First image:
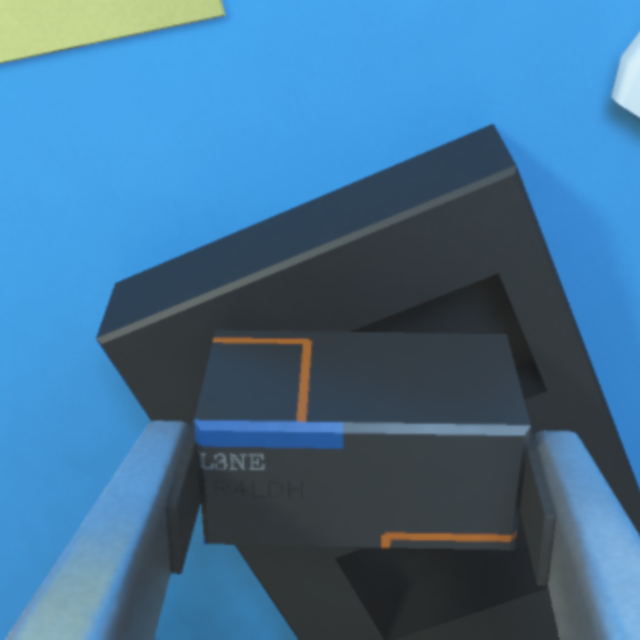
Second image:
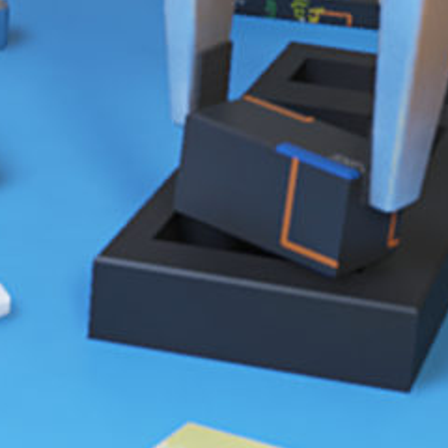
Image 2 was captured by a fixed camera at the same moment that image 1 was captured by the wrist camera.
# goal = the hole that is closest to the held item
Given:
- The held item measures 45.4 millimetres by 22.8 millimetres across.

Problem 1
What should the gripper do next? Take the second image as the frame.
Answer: Swing the held item's back end 3° left, pivoting on its leading end. Turn it 24° counterclockwise, as seen from its back end. Move the held item 3.2 mm left and 4.2 mm away from the camera. Then push it straight in.
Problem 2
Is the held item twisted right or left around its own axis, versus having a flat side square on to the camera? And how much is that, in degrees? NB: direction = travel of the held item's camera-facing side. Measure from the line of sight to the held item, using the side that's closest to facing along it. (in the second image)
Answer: Left, 35°
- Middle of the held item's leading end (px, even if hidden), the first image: (359, 387)
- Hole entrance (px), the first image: (388, 385)
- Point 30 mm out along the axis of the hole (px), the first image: (407, 514)
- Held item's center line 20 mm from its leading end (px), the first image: (360, 471)
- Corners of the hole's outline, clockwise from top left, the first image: (226, 380), (498, 273), (547, 391), (290, 486)
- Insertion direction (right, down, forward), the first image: [-0.04, -0.46, 0.89]
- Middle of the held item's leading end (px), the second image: (283, 235)
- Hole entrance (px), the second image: (268, 237)
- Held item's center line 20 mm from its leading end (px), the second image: (295, 150)
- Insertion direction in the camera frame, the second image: [-0.09, 0.96, 0.28]
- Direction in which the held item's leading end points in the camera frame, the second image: [-0.14, 0.94, 0.30]
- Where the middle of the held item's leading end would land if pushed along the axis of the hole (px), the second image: (282, 245)
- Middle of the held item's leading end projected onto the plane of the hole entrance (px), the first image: (358, 378)
